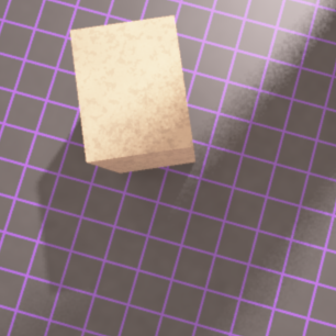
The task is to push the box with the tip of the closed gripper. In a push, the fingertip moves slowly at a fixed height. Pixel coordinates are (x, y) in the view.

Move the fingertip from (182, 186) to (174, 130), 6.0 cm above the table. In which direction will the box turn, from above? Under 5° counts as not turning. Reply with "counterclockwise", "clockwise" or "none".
counterclockwise
